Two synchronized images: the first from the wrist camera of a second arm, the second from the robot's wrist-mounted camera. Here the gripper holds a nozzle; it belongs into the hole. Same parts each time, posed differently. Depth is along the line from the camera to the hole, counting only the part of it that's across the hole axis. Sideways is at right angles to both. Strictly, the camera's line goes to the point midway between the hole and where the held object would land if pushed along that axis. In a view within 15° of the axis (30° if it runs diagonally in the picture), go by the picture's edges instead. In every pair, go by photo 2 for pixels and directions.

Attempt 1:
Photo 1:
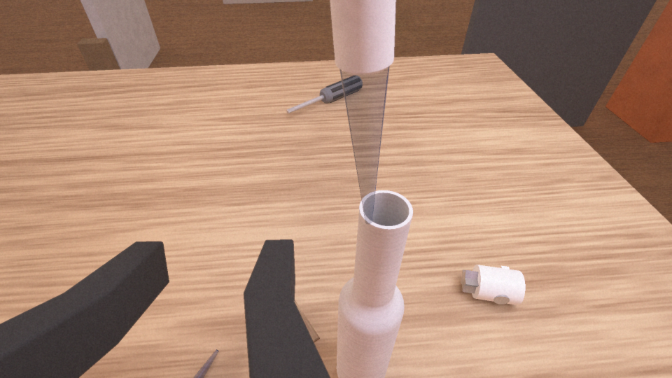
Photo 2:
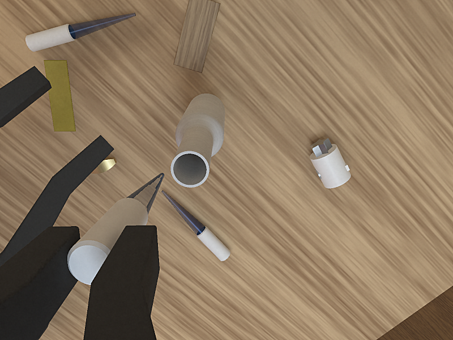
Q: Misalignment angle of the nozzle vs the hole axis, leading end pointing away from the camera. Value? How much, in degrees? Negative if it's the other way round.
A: 3
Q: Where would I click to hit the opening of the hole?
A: (189, 169)
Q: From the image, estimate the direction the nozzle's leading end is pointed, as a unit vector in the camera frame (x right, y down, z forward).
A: [0.05, -0.25, 0.97]

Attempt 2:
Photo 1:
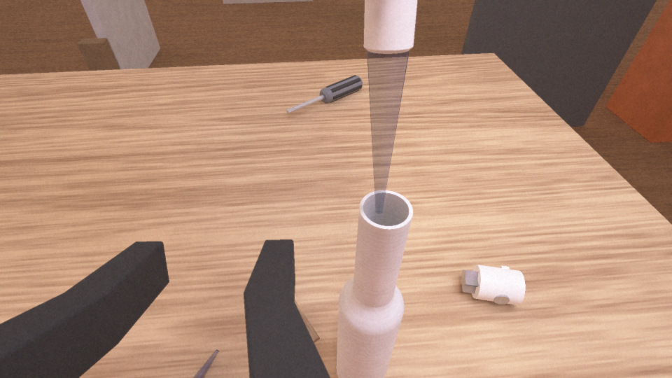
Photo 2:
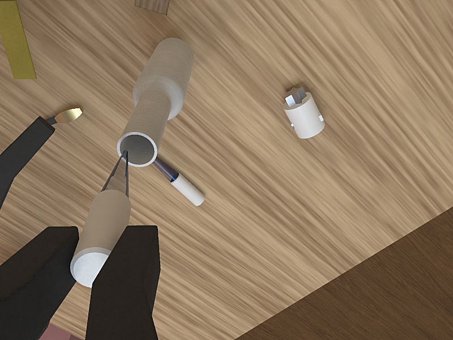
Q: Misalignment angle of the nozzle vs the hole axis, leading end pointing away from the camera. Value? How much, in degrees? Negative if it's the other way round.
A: 12
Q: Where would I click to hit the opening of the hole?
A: (137, 149)
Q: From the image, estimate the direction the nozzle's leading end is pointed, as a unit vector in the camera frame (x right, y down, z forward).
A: [-0.15, -0.39, 0.91]

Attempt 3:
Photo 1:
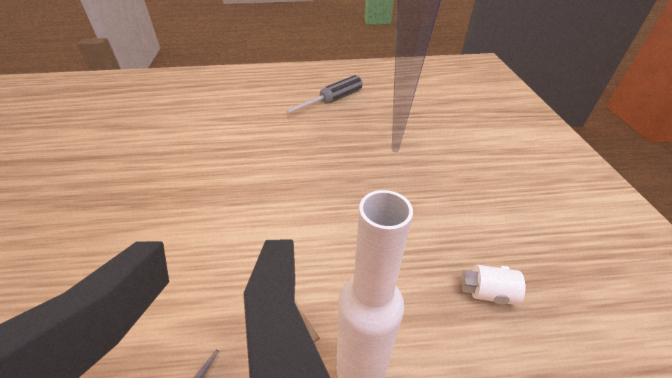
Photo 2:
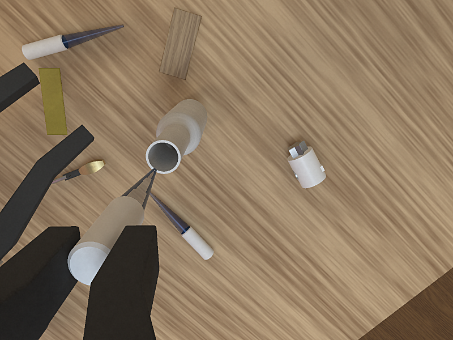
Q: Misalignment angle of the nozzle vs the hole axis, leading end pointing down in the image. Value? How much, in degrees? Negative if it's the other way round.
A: 0
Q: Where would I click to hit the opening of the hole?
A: (163, 157)
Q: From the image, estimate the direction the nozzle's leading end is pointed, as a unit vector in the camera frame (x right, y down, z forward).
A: [0.01, -0.28, 0.96]

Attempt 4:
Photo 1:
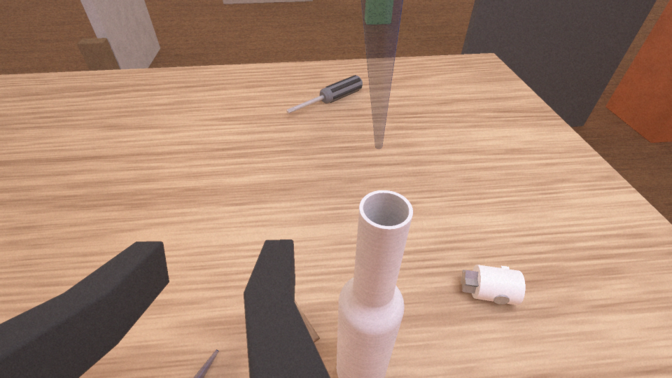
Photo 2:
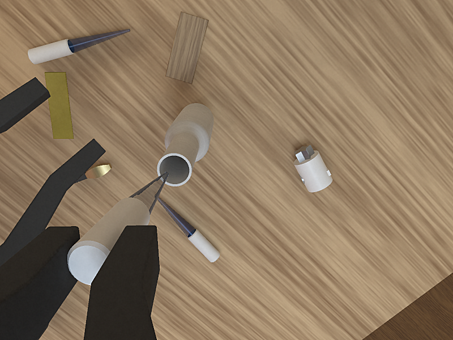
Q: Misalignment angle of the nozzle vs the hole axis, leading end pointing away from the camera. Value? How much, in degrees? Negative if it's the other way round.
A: 0
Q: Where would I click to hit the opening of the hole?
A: (174, 170)
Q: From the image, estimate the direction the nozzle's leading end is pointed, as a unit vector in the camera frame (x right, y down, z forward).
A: [0.08, -0.26, 0.96]

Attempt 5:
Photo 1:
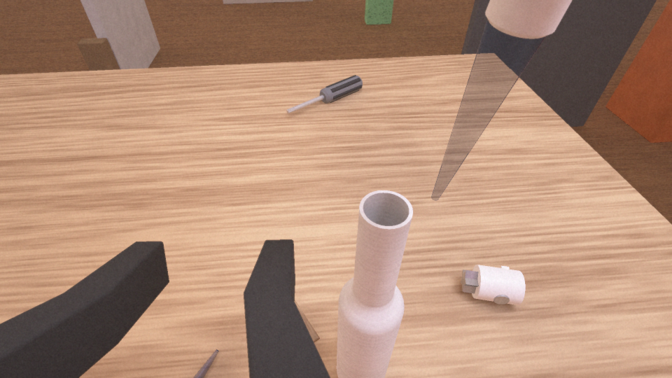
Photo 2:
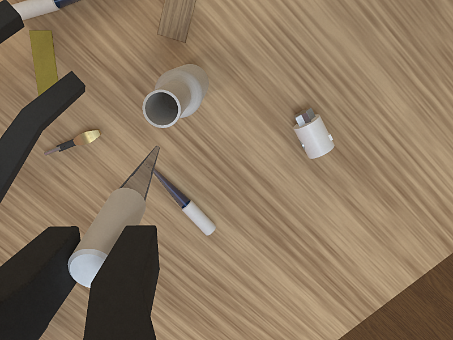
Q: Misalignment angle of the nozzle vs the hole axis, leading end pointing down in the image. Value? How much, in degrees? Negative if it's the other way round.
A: -7
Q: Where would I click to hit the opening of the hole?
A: (161, 109)
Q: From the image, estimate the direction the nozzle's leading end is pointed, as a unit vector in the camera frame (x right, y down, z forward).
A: [0.03, -0.41, 0.91]

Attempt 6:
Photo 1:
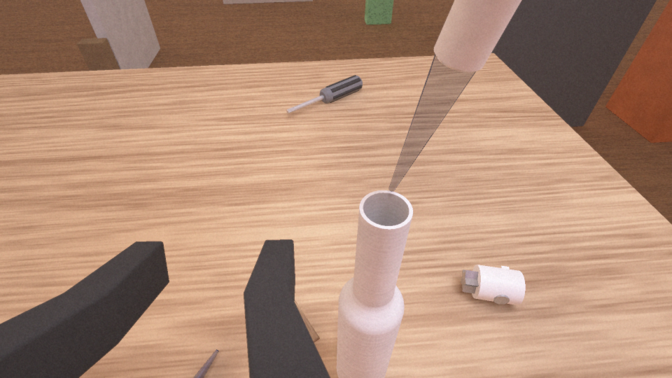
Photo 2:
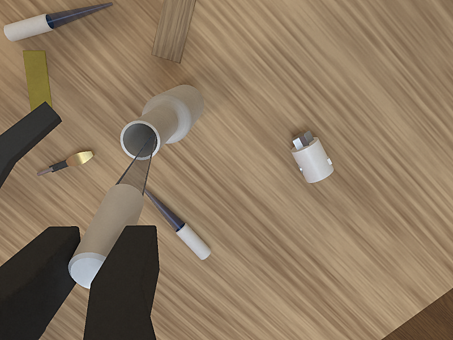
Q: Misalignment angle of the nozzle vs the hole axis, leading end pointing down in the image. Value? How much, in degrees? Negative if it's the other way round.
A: -13
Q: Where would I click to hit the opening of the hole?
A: (140, 140)
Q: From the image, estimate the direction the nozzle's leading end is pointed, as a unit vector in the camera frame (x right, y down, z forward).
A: [0.02, -0.48, 0.88]
